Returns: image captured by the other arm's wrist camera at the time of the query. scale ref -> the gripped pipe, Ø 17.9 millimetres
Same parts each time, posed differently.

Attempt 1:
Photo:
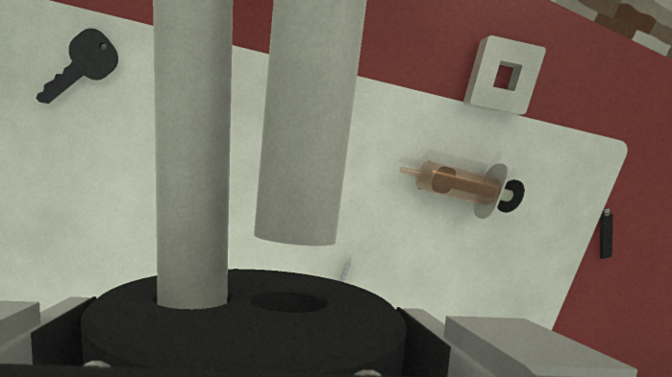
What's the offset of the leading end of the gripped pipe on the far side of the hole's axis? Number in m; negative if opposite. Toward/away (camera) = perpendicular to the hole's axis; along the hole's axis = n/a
-0.0130
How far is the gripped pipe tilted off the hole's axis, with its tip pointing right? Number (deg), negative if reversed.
-3
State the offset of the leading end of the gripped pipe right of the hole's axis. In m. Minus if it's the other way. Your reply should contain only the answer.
0.0007
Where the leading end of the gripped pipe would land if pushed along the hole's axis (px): (290, 316)
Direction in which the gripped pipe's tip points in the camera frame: [-0.09, 0.98, 0.20]

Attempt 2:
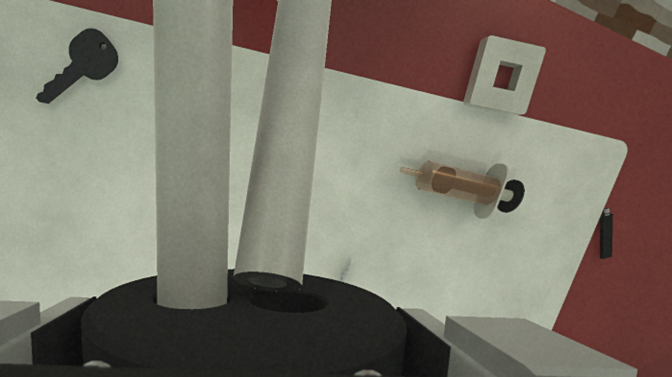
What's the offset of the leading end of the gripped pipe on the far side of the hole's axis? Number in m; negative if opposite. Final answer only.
-0.0003
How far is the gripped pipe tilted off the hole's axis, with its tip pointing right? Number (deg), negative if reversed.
-4
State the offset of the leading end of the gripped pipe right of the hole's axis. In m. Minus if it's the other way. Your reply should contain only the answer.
-0.0056
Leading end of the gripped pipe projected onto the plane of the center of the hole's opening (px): (266, 299)
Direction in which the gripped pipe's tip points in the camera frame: [-0.13, 0.94, -0.31]

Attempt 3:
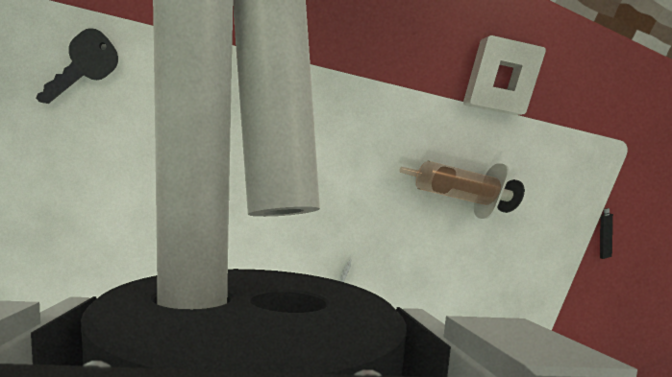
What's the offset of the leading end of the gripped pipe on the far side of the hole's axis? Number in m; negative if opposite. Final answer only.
-0.0010
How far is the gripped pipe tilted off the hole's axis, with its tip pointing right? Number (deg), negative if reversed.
7
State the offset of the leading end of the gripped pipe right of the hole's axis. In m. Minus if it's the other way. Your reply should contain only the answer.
-0.0022
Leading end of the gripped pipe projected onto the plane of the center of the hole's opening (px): (279, 300)
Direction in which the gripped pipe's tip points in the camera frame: [0.07, 1.00, 0.01]

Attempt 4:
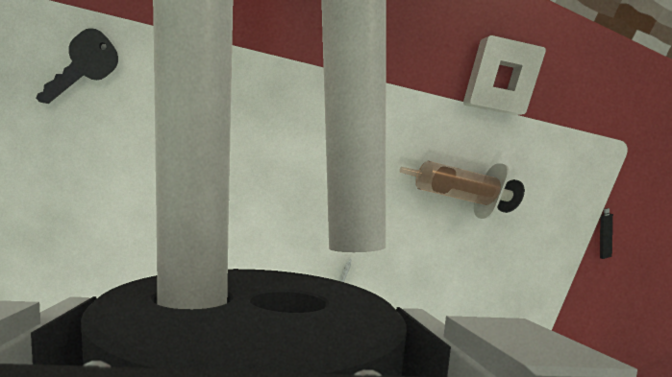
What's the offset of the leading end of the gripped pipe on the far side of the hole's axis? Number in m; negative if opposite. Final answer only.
0.0297
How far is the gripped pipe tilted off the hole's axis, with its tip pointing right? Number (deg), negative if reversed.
5
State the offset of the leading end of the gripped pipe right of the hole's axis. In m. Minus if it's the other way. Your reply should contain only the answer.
0.0184
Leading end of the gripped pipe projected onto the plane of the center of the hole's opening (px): (354, 279)
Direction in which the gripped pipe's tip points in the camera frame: [0.06, 0.98, 0.19]

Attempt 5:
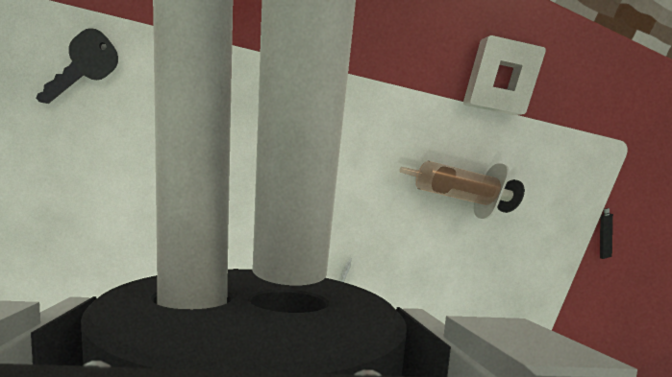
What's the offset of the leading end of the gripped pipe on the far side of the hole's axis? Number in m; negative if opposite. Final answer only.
-0.0060
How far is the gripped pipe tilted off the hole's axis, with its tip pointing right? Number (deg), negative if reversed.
-1
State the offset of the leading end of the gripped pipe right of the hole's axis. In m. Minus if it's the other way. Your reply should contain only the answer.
-0.0001
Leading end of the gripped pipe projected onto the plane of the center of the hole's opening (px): (287, 306)
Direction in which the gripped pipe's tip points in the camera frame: [-0.04, 0.94, 0.33]

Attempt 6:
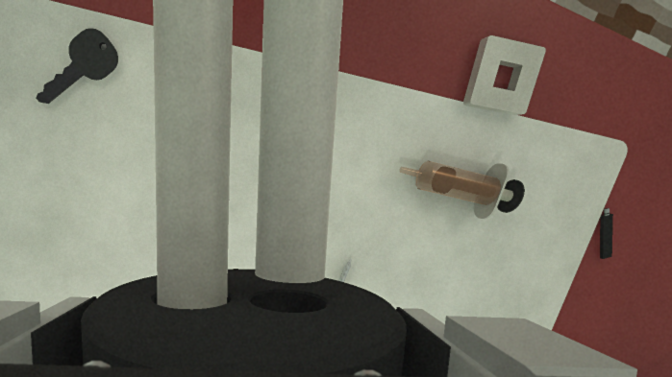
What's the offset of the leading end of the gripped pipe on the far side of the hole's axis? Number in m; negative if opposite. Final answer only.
0.0000
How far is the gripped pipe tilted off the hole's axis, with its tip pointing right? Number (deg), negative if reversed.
0
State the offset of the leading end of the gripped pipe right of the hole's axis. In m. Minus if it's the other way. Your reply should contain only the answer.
0.0000
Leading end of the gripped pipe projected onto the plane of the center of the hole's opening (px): (288, 299)
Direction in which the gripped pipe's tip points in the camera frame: [-0.04, 0.98, 0.18]

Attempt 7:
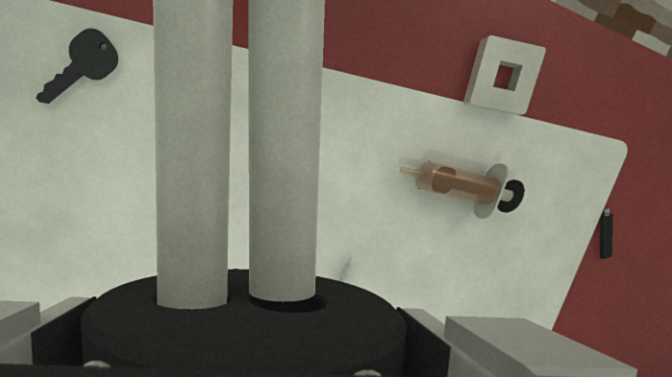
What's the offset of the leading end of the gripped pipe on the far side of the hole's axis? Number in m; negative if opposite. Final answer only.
0.0040
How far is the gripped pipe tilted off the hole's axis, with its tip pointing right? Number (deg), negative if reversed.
2
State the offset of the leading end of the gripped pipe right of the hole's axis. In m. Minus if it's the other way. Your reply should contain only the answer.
-0.0018
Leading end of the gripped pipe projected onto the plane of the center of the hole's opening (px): (281, 295)
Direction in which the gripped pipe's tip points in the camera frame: [0.00, 0.98, 0.19]

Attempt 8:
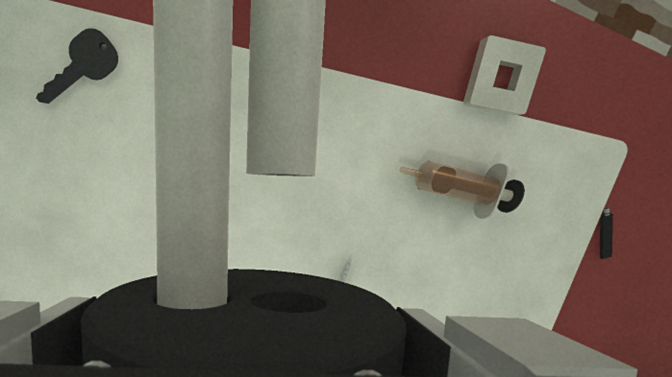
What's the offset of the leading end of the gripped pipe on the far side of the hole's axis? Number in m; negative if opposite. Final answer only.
0.0054
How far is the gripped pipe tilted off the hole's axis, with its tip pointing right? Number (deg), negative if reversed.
0
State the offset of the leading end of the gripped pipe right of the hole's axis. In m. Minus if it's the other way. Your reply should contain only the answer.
-0.0035
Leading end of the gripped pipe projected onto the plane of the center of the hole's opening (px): (275, 293)
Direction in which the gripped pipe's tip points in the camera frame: [-0.04, 0.98, 0.18]
